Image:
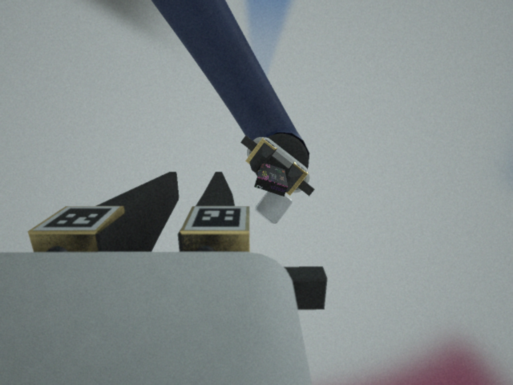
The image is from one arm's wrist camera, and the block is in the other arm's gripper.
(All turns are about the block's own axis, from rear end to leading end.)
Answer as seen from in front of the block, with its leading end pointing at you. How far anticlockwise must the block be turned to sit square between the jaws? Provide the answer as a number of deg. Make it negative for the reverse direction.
-20
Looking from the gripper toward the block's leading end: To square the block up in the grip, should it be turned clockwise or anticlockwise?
anticlockwise
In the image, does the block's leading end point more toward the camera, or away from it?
toward
